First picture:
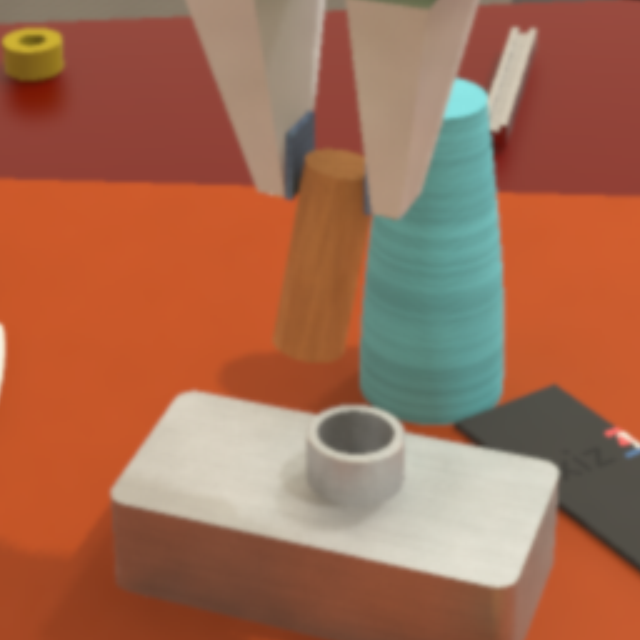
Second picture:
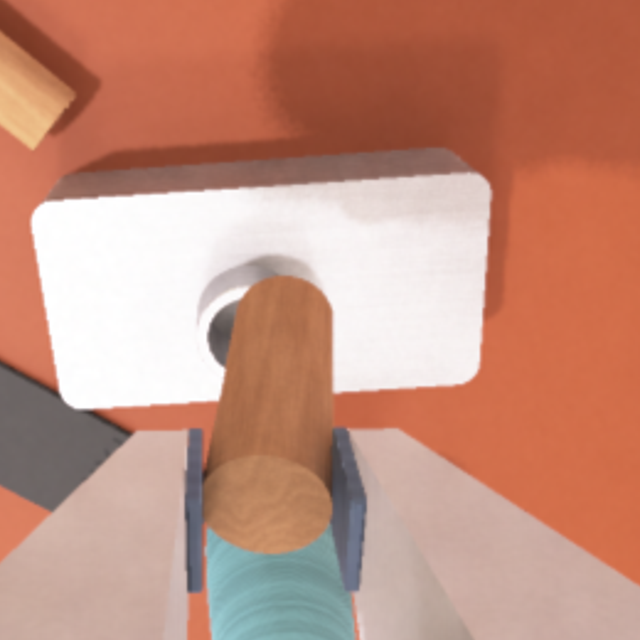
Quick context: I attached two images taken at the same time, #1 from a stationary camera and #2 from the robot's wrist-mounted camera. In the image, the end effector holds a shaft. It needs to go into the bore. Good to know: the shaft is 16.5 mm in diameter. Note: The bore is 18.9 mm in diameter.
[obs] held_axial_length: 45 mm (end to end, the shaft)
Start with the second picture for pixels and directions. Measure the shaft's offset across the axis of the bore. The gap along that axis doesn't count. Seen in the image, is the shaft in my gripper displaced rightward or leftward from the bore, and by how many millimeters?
Rightward, 7 mm
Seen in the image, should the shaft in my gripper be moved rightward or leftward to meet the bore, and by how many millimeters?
Leftward, 7 mm
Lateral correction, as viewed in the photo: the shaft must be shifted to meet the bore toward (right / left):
Left
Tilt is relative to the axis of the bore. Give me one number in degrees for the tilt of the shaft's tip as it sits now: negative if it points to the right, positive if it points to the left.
-8°
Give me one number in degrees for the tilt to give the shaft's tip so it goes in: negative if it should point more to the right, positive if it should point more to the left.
+8°
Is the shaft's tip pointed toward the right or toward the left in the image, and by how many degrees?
Toward the right, 8°
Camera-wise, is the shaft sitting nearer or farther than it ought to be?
nearer
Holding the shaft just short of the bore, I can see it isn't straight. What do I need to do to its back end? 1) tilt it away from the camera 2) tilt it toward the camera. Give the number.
2
